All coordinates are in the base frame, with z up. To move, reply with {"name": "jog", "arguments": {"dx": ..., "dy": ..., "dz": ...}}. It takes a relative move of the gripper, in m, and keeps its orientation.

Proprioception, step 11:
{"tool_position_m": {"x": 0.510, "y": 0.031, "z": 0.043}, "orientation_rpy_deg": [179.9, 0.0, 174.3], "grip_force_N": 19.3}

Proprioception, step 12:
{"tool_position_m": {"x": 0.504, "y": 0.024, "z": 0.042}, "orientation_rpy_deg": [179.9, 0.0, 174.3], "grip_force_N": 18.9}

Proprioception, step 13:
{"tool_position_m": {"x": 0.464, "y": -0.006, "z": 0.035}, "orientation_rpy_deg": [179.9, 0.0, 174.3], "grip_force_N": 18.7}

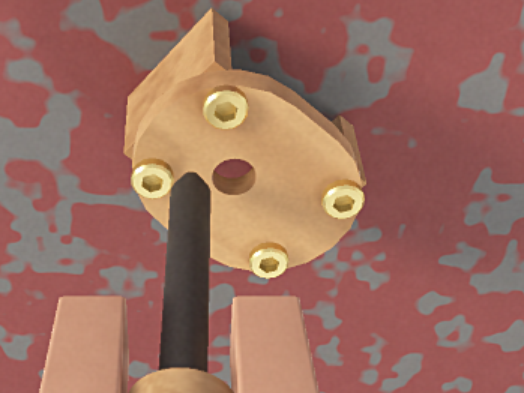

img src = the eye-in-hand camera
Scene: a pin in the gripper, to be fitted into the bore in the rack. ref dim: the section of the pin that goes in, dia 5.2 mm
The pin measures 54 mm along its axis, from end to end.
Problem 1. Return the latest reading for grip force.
18.7 N

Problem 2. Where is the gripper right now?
{"x": 0.464, "y": -0.006, "z": 0.035}

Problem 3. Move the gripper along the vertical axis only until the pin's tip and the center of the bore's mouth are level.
{"name": "jog", "arguments": {"dx": 0.000, "dy": 0.000, "dz": -0.002}}
